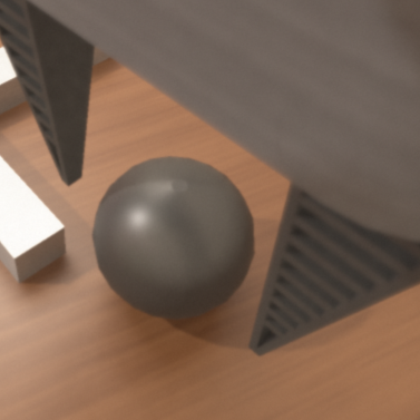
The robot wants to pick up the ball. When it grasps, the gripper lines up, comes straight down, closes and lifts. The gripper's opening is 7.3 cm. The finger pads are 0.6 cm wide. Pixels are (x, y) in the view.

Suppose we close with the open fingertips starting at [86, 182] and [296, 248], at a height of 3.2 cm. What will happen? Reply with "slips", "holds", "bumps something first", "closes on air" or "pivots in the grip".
holds
